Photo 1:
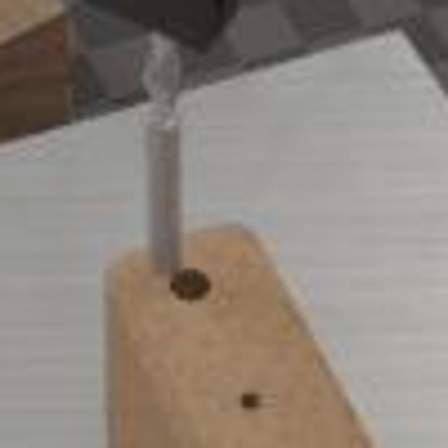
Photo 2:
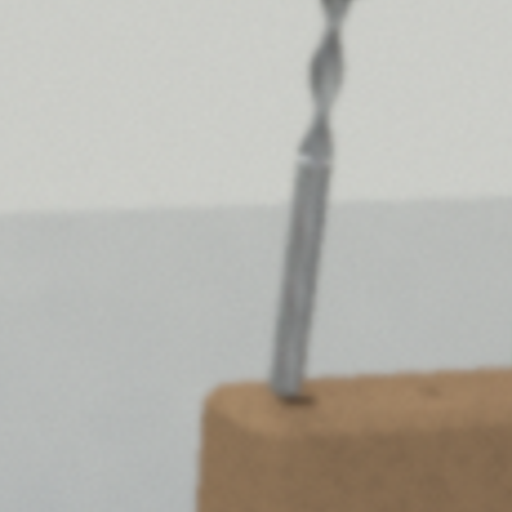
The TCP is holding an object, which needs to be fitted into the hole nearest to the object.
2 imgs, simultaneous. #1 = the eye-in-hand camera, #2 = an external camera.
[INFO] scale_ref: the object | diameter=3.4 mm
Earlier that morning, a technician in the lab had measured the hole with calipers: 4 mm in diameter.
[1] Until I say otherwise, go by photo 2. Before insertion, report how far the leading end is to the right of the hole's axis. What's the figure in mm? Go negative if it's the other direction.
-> -1
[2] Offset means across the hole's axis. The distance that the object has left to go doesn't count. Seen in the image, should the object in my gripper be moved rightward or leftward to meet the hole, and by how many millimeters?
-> Rightward, 1 mm
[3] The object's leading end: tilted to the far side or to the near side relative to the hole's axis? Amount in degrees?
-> 1° to the far side
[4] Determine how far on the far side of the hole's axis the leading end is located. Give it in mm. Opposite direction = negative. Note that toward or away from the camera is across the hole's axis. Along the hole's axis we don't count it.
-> -3
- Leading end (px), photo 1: (164, 263)
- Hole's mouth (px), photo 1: (190, 285)
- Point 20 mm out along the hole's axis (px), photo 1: (197, 155)
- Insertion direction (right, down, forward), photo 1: [-0.01, 0.68, 0.73]
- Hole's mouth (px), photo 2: (298, 400)
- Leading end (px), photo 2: (284, 392)
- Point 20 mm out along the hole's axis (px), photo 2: (311, 204)
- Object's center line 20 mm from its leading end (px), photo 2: (309, 198)
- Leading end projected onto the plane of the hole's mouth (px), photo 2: (283, 406)
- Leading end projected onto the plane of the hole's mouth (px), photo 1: (164, 271)
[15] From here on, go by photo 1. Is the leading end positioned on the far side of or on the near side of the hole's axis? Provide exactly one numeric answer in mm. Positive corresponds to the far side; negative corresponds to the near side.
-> 1
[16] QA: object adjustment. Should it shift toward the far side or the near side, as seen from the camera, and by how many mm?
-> Near side, 1 mm
